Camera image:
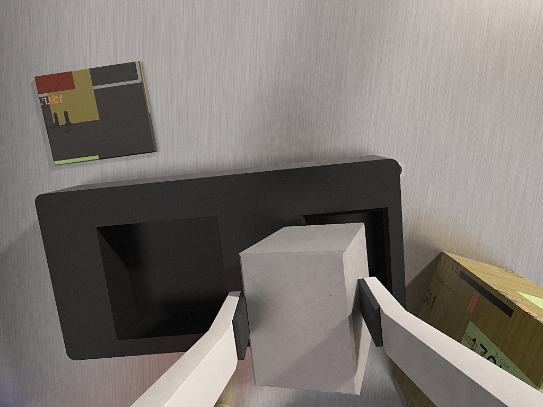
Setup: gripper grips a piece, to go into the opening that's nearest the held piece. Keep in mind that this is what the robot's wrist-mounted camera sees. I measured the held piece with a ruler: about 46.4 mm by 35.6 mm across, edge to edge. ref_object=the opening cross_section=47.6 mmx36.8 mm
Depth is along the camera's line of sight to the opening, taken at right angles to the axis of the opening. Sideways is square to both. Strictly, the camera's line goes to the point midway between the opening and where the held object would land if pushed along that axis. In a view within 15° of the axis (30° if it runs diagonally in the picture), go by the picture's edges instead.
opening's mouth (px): (348, 263)
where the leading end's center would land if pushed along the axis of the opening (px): (325, 265)
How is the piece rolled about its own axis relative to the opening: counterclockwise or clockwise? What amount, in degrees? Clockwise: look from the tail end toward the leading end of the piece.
counterclockwise, 1°
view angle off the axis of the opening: 21°
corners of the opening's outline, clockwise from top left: (305, 219), (383, 211), (389, 306), (313, 313)
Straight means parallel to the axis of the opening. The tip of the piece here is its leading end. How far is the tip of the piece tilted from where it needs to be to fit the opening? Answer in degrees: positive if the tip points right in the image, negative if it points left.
+15°
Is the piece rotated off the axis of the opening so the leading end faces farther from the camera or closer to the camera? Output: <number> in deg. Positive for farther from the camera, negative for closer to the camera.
9
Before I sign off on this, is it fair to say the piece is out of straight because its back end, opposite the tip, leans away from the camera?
No
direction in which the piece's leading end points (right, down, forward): [0.33, -0.12, 0.94]
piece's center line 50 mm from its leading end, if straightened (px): (345, 330)
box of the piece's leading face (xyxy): [287, 224, 371, 324]
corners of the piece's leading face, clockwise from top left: (287, 228), (362, 224), (371, 324), (297, 321)
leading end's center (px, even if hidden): (328, 275)
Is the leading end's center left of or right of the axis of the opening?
left
